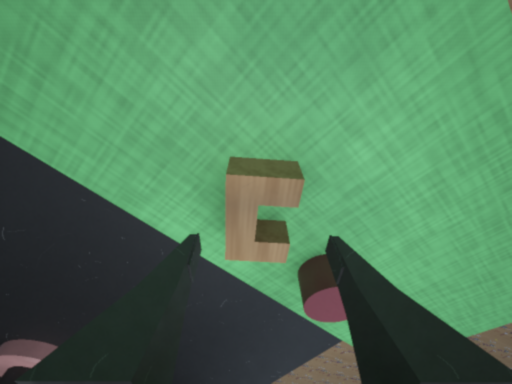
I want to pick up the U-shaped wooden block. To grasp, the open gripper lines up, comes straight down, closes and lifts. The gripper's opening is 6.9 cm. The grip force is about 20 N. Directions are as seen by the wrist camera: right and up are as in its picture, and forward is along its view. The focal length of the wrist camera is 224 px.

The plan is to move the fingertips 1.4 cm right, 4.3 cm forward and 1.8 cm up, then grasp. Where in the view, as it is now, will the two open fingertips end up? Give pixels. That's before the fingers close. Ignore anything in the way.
(233, 204) and (326, 205)

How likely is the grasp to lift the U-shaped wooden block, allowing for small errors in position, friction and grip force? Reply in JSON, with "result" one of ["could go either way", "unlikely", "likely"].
{"result": "unlikely"}
